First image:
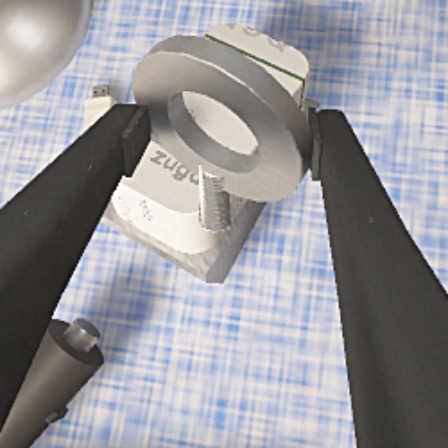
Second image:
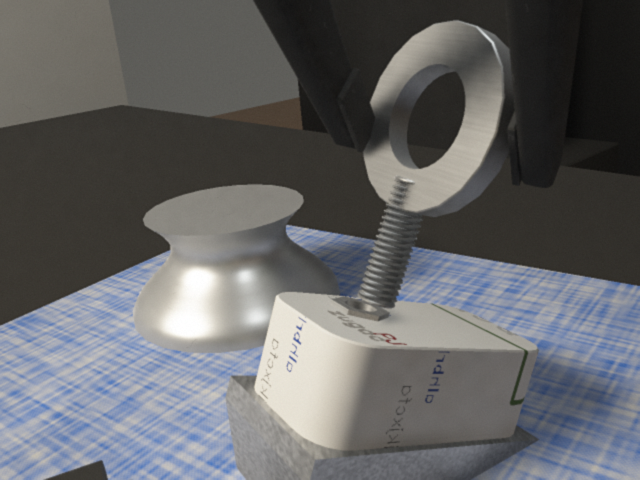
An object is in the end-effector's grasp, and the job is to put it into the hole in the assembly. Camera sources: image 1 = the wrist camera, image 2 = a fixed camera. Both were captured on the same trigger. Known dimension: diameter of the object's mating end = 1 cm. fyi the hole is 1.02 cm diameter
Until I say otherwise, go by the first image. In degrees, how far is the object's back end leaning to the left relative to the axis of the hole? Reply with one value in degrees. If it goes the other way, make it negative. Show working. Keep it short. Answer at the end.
Tip at (215, 217)
50 mm back along its center line: (221, 113)
If it were straight, that would be at (208, 113)
The difference has a component of 12.1 px to the right
At about 4.57 px/mm, that's 12.1 / 4.57 = 2.6 mm
Its back end leans asin(2.6 / 50) = 3° that way, so its tip points to the left
Final answer: -3

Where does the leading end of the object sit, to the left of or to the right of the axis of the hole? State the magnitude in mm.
10.9 mm right

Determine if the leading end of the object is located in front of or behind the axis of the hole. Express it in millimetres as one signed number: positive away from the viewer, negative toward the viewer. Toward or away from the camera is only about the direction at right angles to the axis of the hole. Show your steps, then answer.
The first image: tip at (215, 217), hole at (168, 125)
The second image: tip at (375, 301), hole at (360, 305)
Let g be the gap along the axis, d the offset away from the first image's camera, and s the offset to the right in the first image
s ≈ 10.9 mm
In the first image it looks -28.9 mm out along the axis: 0.6 g + 0.8 d - 0.04 s = -28.9
In the second image it looks 2.1 mm out along the axis: 0.97 g + 0.22 d - 0.04 s = 2.1
Solving: g = 12.9 mm, d = -45.2 mm
Final answer: -45.2
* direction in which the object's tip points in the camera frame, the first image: [-0.14, 0.59, 0.79]
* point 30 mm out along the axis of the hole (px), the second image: (384, 214)
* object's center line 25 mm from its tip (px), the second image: (407, 204)
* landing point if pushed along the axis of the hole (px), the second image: (363, 350)
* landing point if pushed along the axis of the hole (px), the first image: (216, 236)
